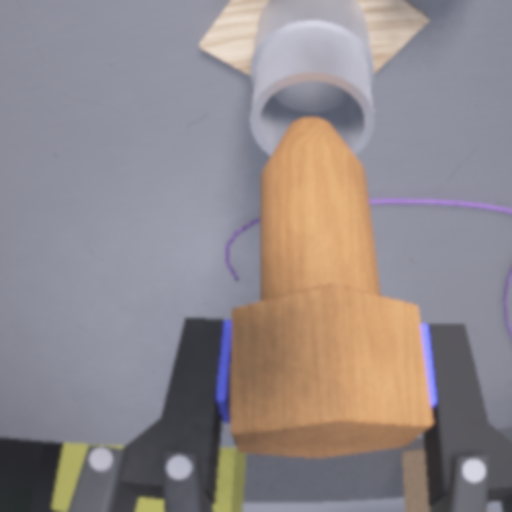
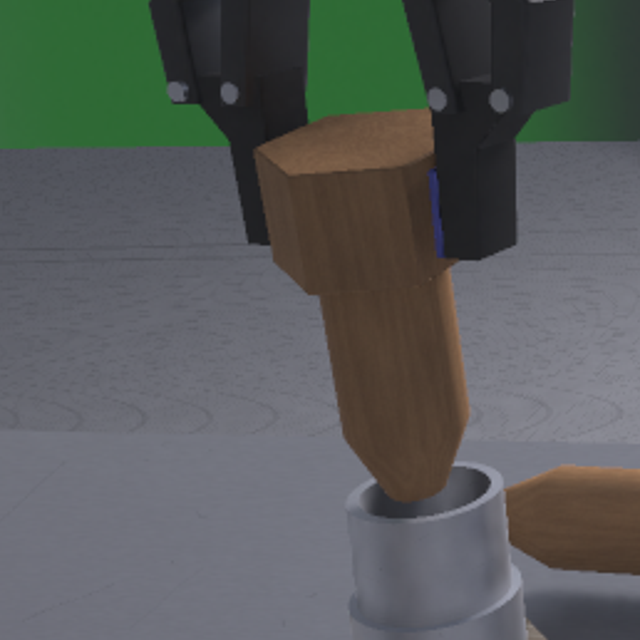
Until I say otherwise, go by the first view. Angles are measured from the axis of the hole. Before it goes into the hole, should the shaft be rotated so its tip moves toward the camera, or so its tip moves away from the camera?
It should be rotated so its tip moves away from the camera.
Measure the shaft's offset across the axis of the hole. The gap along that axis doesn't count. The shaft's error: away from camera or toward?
Away from the camera.
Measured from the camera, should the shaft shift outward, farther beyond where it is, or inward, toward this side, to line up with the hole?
Inward
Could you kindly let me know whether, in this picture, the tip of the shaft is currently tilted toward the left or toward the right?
The tip is tilted toward the left.
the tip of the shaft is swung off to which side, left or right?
left
